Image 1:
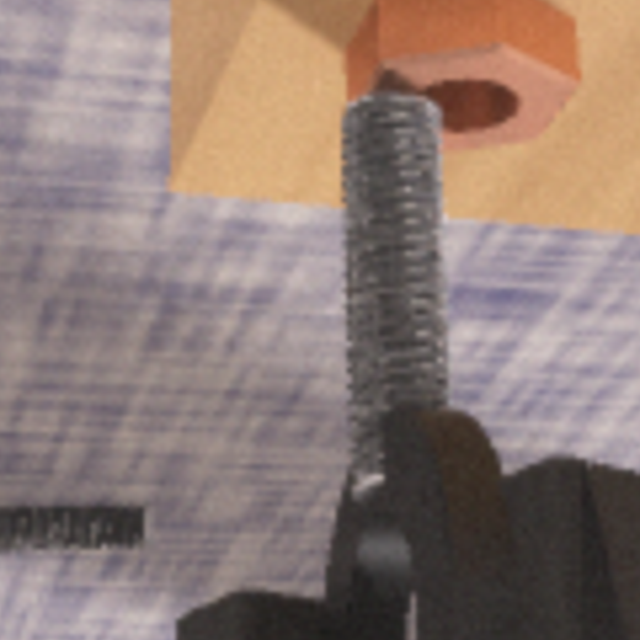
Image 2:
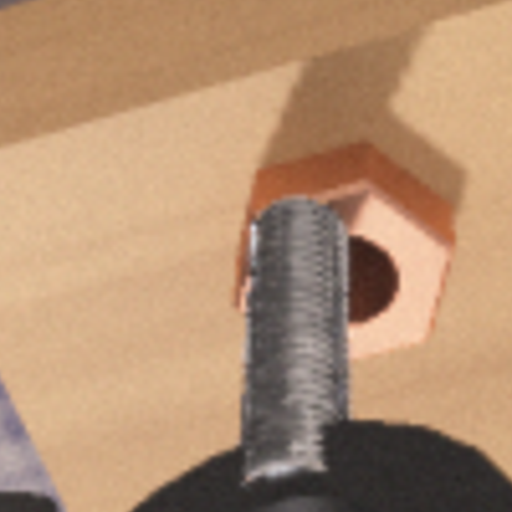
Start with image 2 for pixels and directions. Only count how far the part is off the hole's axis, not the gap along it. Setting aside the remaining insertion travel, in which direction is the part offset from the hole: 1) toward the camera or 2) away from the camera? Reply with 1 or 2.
1
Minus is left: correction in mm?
2.7 mm
